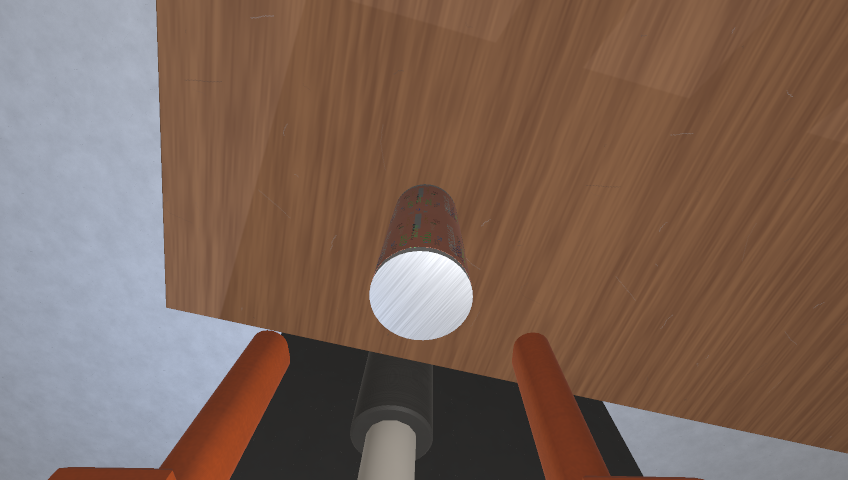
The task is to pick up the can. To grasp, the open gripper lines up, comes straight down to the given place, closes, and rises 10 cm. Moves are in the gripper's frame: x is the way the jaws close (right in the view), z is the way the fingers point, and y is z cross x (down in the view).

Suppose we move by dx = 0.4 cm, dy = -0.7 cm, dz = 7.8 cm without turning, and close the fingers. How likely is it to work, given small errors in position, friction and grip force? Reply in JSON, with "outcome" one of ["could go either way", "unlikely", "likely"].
{"outcome": "unlikely"}
